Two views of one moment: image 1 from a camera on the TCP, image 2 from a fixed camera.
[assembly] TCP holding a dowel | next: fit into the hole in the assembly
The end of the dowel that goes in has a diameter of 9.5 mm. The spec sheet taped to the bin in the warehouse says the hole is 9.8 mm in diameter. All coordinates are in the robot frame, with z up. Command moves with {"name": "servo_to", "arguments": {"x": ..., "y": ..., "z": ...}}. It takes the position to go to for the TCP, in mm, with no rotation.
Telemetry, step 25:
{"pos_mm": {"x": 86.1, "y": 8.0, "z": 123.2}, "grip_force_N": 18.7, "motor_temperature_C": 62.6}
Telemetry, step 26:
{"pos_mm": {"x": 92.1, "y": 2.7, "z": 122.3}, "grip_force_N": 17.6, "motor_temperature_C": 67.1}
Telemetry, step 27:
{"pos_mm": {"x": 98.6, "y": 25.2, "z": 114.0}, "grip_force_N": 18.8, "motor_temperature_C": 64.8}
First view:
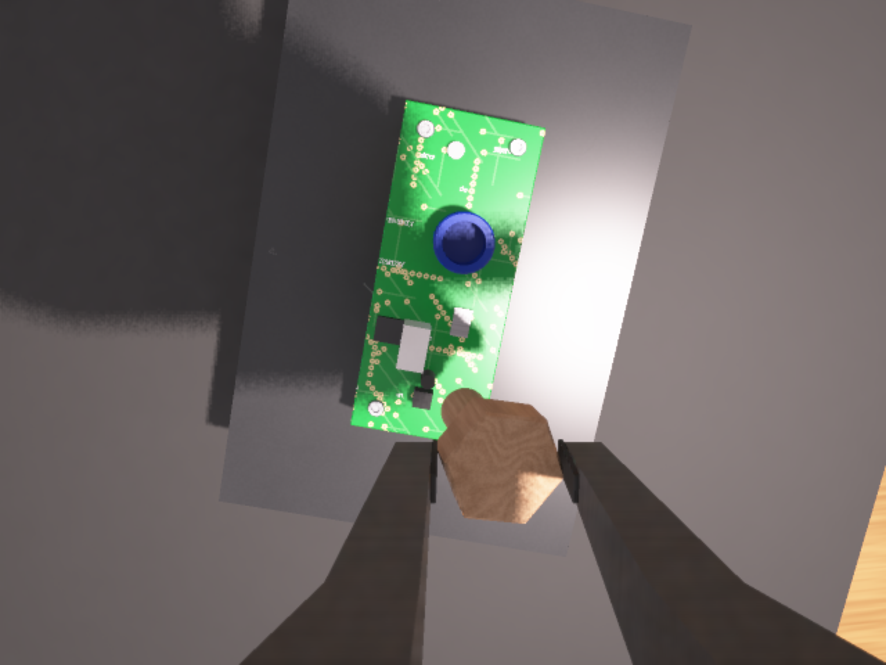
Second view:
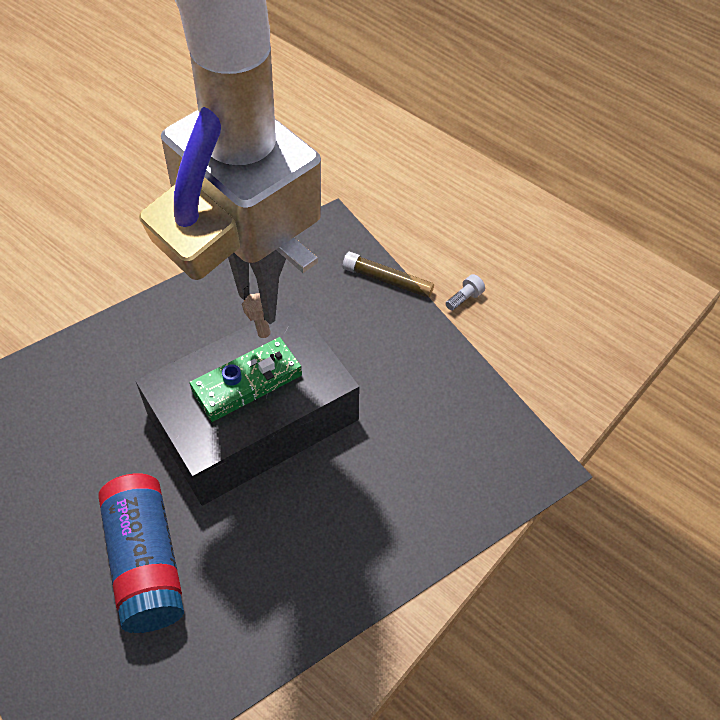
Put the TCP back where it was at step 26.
{"name": "servo_to", "arguments": {"x": 92.1, "y": 2.7, "z": 122.3}}

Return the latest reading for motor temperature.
64.8 C
